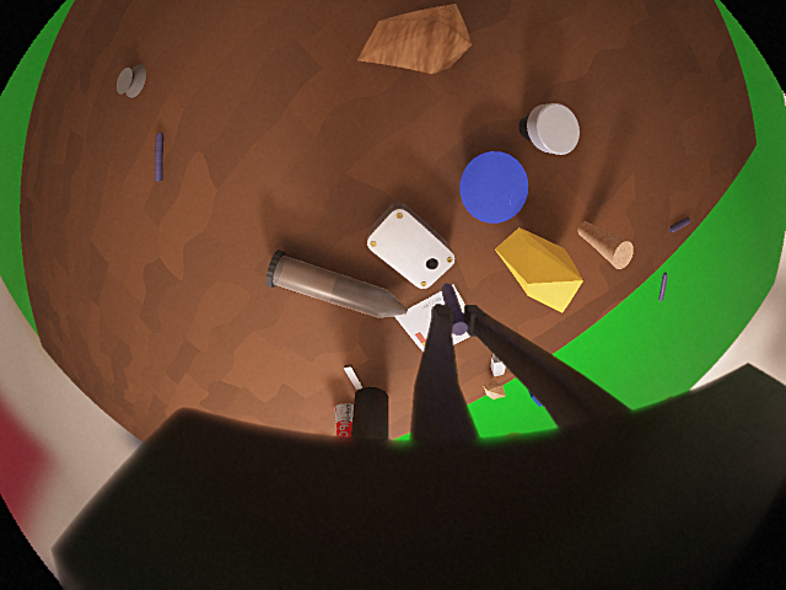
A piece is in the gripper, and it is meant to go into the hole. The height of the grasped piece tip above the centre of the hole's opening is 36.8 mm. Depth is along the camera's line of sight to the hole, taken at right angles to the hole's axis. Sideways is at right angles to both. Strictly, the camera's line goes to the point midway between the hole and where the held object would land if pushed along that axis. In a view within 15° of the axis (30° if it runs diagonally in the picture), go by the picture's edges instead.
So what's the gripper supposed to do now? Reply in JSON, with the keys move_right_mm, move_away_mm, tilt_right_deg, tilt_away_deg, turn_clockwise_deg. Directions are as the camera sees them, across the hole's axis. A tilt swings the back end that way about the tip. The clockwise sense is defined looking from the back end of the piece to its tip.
{"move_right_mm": -4.2, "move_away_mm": 0.9, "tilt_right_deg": 1, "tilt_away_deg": 3, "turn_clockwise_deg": 0}
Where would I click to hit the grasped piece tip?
(446, 286)
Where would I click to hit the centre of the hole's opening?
(432, 264)
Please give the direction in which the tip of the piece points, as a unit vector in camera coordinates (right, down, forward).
[0.02, -0.49, 0.87]
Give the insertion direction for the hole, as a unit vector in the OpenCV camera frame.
[-0.02, -0.53, 0.85]
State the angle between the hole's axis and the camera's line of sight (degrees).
27°
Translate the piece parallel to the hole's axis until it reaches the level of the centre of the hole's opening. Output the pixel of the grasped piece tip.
(437, 261)
